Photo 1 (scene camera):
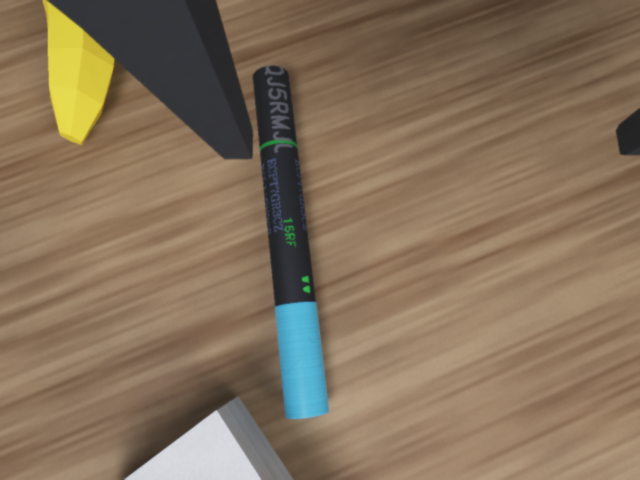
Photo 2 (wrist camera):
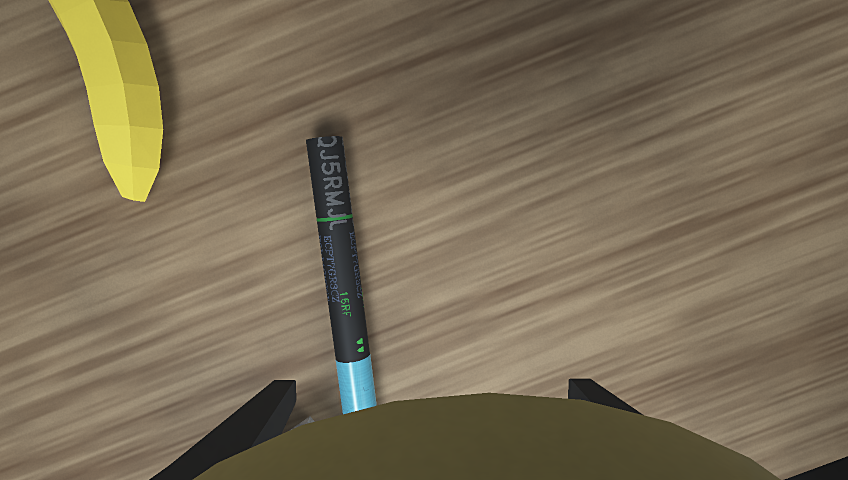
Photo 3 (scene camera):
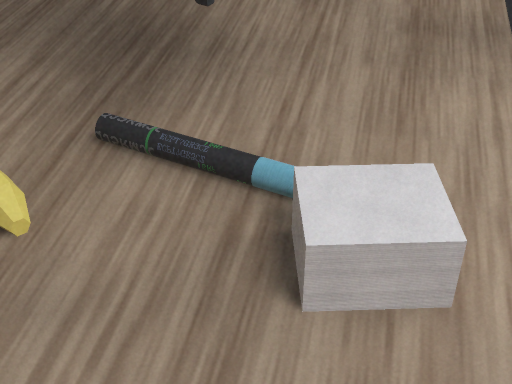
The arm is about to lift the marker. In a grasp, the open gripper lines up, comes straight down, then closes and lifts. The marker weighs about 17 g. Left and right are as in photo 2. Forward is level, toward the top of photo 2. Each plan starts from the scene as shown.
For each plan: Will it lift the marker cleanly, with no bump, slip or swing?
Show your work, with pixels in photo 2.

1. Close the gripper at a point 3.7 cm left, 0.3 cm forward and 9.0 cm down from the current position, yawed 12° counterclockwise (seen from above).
Open fingertips: (265, 312) and (424, 279)
Their height above the table: 0.6 cm
Way in: clear.
The fingers overlap it by 1.0 cm from their tips.
Width at the pads: 1.6 cm
Once gripped, the pads press on it about 5° from head-on.
Weight: about 17 g
Center of mass: (344, 294), 0.1 cm horizontally from the middle of where it's gripped
The pads can hold that.
Answer: Yes

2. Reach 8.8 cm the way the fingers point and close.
Open fingertips: (343, 303) and (505, 303)
Their height above the table: 0.8 cm
Way in: a finger hits the marker at (340, 302).
Answer: No

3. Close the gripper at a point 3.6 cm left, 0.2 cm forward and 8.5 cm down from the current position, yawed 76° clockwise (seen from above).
Open fingertips: (321, 222) and (366, 379)
Their height above the table: 1.2 cm
Way in: a finger hits the marker at (360, 383).
Answer: No

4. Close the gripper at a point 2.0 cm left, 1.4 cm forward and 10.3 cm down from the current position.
Open fingertips: (305, 268) and (459, 267)
Their height above the table: -0.7 cm
Way in: a finger hits the table at (302, 265).
Answer: No
